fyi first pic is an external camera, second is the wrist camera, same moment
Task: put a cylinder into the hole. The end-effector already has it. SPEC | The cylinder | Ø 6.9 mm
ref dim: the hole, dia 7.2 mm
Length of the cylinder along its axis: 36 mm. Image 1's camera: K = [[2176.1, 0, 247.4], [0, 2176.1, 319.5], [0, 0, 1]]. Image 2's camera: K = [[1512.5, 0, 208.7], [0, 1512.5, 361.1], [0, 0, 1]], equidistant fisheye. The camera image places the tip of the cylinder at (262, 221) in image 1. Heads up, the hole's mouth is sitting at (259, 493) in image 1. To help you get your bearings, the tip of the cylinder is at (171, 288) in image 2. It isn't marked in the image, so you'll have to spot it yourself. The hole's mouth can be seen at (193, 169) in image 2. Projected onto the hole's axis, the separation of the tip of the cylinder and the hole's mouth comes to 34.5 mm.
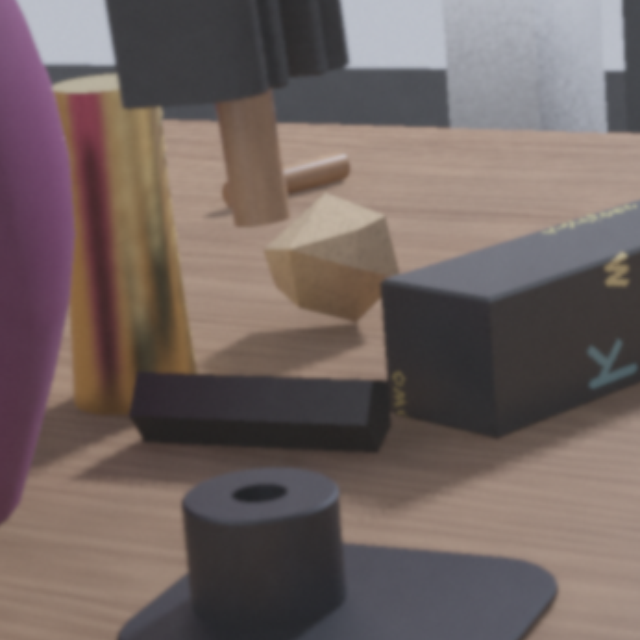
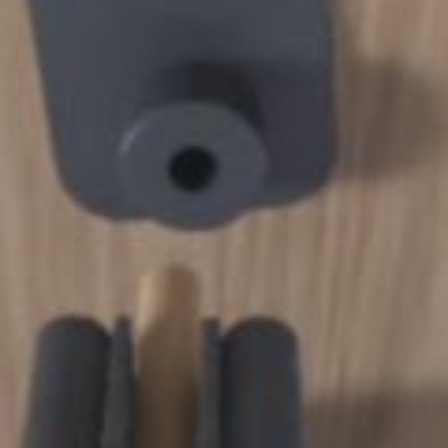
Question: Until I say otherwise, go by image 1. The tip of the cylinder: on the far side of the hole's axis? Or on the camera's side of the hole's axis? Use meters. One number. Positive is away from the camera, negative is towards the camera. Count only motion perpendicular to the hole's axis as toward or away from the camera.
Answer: 0.0003

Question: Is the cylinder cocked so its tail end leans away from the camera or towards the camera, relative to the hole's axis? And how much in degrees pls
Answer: Away, 3 degrees

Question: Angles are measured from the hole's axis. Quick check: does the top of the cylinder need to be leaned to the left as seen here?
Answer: No.

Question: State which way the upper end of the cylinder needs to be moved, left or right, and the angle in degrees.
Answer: Right, 4 degrees
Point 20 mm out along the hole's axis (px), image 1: (245, 339)
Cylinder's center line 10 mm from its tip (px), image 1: (249, 139)
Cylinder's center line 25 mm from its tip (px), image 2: (165, 436)
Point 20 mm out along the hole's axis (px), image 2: (191, 244)
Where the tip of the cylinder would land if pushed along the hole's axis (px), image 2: (178, 152)
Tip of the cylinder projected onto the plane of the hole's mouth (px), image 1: (285, 490)

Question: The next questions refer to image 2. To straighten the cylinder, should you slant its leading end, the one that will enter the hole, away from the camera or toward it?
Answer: away

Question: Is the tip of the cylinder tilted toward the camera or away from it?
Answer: toward
